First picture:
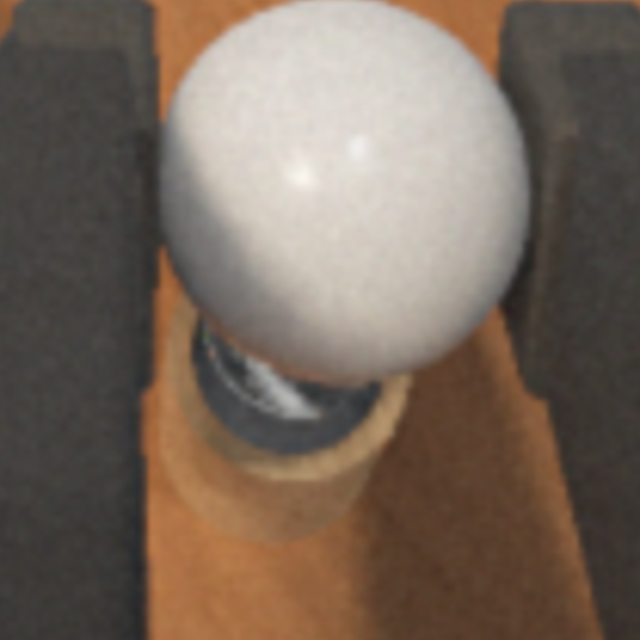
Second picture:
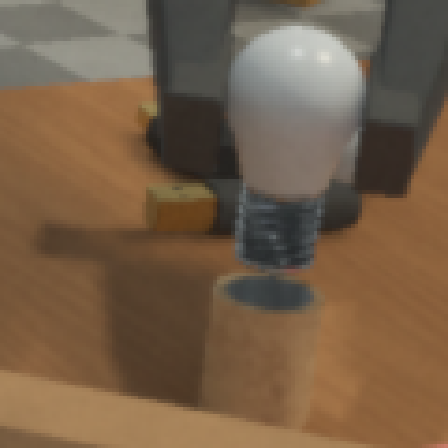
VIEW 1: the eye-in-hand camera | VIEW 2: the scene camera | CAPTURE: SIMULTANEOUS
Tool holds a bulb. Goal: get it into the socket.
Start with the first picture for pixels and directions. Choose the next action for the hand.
It's lined up and straight, so guide it straight in.
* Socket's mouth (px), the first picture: x=288, y=353
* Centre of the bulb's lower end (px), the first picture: x=295, y=328
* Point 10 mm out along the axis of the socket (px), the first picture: x=300, y=313
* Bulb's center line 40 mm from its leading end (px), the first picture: x=360, y=115
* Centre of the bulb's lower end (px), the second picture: x=273, y=260
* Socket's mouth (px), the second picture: x=269, y=292
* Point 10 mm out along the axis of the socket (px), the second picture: x=277, y=237
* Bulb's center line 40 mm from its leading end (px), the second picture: x=304, y=33
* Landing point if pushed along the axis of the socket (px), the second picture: x=269, y=292
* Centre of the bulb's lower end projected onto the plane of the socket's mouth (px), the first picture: x=288, y=352
